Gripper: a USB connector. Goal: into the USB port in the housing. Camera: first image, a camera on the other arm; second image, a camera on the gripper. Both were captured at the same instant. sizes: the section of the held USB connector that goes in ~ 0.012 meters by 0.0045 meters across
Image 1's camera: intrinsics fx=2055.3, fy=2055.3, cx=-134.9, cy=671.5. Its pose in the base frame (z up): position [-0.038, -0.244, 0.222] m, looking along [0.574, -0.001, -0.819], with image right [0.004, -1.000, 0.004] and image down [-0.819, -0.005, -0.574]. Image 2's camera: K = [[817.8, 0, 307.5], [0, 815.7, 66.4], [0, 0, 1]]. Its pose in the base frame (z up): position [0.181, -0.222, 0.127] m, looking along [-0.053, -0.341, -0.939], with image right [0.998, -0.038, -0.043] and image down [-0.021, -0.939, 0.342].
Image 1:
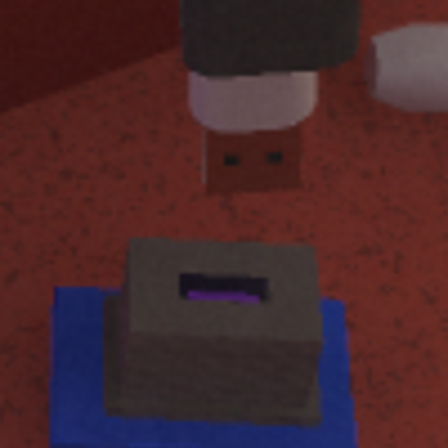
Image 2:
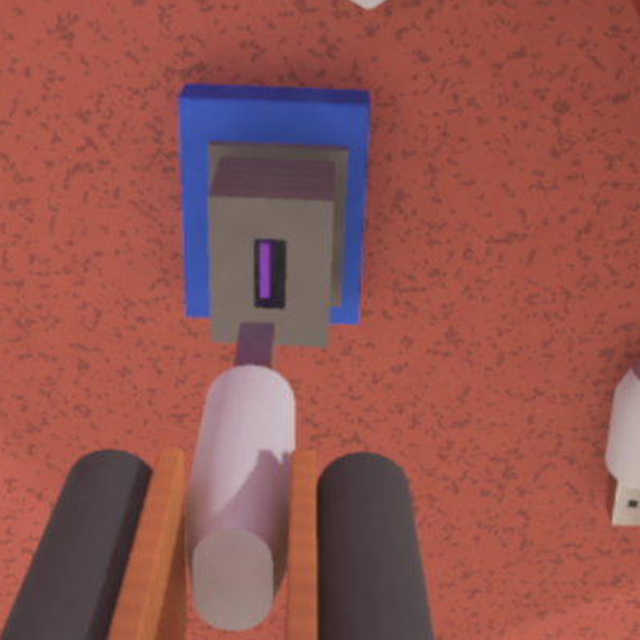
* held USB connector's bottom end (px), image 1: (251, 182)
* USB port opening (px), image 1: (224, 288)
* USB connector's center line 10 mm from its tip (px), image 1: (252, 119)
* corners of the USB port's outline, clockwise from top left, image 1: (178, 273), (269, 277), (270, 303), (179, 298)
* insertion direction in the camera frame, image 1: [0.00, 0.57, 0.82]
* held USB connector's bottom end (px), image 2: (257, 363)
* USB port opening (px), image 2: (269, 274)
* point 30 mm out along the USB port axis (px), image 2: (247, 423)
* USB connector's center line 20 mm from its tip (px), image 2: (245, 469)
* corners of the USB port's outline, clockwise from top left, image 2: (253, 238), (286, 239), (285, 309), (253, 308)
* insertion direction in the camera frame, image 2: [0.04, -0.34, 0.94]
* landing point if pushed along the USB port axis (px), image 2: (269, 278)
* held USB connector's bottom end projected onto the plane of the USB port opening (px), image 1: (230, 288)

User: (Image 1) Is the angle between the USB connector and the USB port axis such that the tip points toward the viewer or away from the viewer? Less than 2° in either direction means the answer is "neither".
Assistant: neither

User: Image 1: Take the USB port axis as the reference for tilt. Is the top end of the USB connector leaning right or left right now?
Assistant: Left

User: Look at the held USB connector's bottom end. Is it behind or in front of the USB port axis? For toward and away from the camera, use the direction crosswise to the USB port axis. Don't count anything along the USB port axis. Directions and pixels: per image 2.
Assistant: behind

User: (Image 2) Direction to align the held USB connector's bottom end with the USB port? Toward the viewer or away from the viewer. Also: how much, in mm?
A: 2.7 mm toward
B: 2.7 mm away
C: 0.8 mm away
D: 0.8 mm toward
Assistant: D
